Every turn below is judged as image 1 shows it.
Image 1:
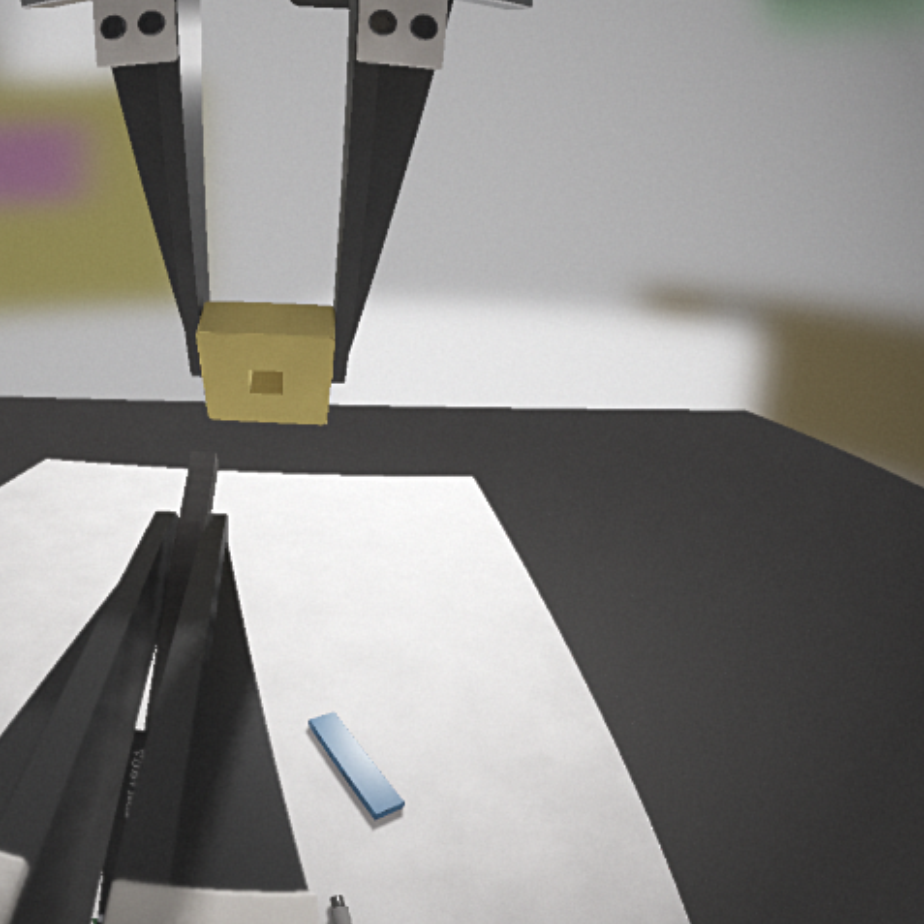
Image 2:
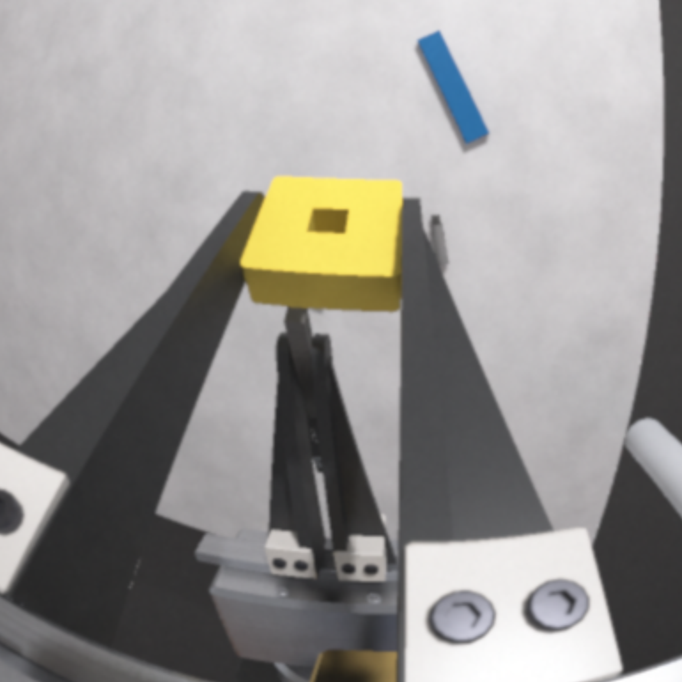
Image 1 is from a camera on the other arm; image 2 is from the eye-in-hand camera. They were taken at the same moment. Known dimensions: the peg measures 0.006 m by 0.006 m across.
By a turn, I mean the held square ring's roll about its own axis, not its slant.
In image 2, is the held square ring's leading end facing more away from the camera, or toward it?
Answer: away
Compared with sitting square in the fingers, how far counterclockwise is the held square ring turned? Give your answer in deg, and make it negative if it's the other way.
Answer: 0
